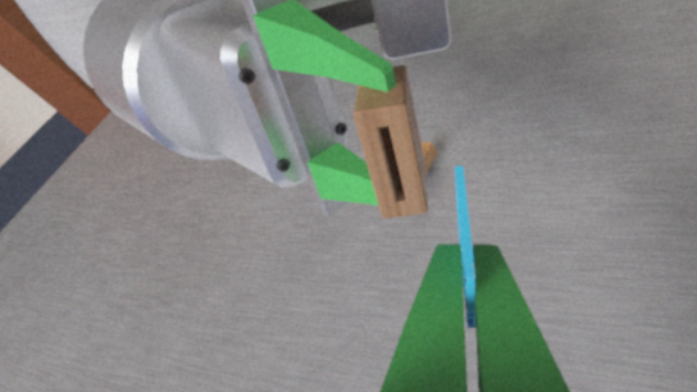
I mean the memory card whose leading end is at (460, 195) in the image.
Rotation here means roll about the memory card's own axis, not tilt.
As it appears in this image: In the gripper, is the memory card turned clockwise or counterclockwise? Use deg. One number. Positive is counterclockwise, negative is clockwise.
4
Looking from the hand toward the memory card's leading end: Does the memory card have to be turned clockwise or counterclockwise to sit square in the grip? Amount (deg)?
clockwise, 4°
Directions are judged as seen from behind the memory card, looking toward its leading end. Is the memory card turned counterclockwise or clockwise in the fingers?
counterclockwise
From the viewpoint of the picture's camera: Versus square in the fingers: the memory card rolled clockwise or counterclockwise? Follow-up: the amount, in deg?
counterclockwise, 4°
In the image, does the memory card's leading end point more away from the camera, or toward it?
away
